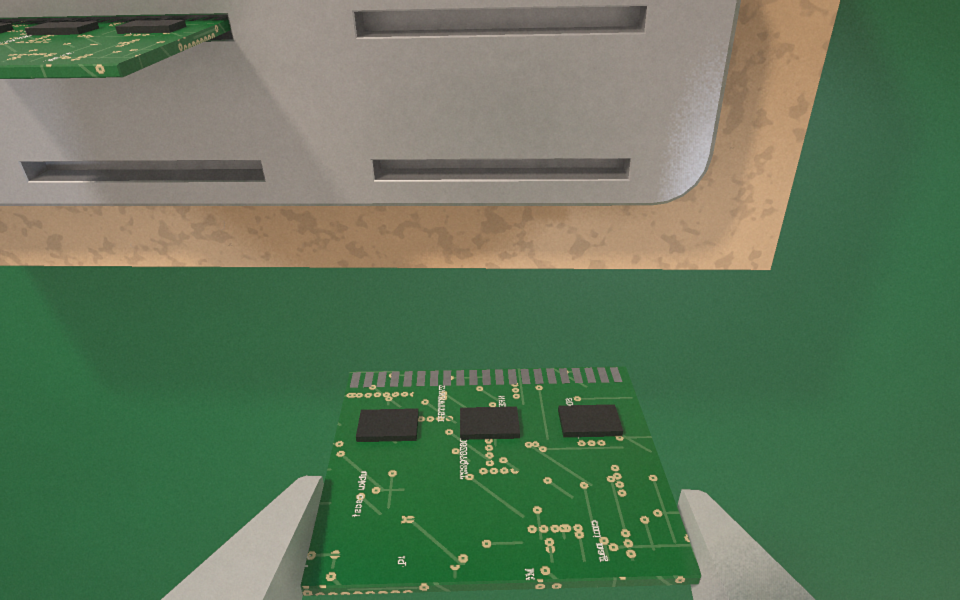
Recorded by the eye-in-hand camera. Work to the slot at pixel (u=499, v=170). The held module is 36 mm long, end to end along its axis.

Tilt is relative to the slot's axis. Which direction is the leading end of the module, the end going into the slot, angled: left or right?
left
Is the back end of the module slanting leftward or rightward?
It slants rightward.
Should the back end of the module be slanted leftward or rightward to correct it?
It should be slanted leftward.
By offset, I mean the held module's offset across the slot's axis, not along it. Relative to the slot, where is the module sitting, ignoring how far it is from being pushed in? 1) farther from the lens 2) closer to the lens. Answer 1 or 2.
1
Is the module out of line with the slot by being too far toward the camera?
No
